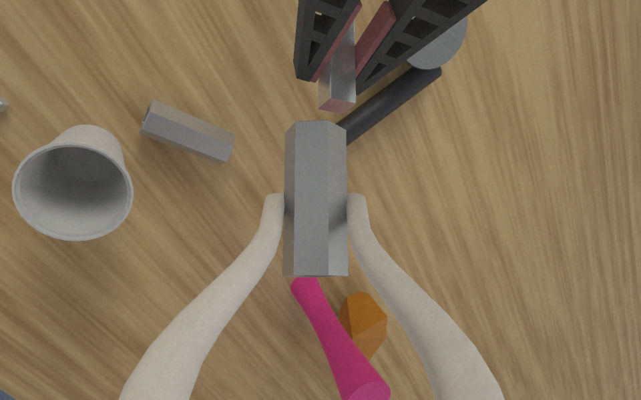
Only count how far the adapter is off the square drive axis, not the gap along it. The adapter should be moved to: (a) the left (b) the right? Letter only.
b
